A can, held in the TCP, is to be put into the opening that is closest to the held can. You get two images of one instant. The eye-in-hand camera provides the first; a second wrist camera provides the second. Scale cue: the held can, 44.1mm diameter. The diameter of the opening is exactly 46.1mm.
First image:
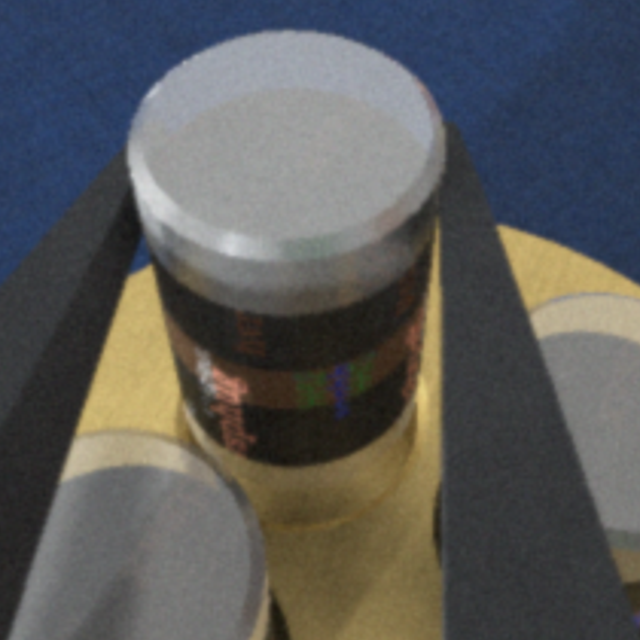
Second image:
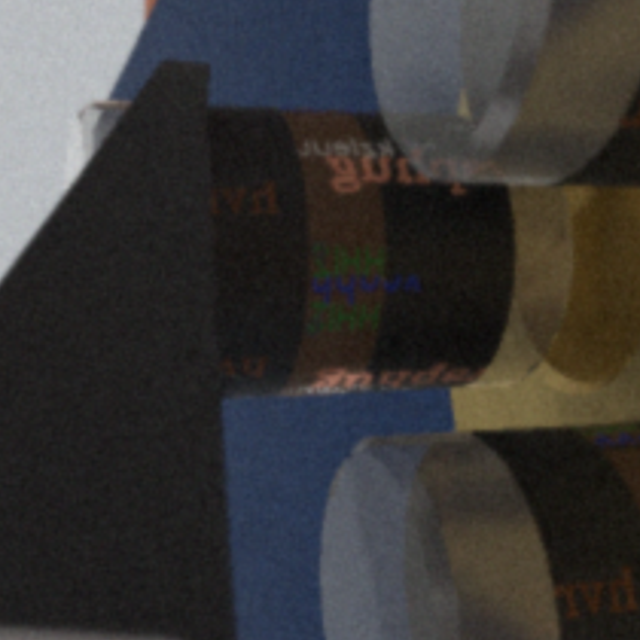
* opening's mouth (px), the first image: (303, 408)
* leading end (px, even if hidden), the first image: (302, 383)
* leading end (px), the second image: (506, 250)
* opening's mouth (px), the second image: (566, 246)
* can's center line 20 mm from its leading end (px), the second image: (395, 250)
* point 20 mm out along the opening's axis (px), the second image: (460, 245)
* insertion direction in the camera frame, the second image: [0.95, 0.02, 0.31]
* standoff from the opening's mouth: 12 mm
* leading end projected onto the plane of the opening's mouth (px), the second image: (569, 250)
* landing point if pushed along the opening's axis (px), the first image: (302, 414)

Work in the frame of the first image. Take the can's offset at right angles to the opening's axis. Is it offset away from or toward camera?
Toward

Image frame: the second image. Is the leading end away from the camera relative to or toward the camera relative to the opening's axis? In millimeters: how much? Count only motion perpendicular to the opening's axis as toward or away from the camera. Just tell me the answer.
toward, 1 mm

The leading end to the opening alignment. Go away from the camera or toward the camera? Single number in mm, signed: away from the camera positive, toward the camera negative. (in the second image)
1
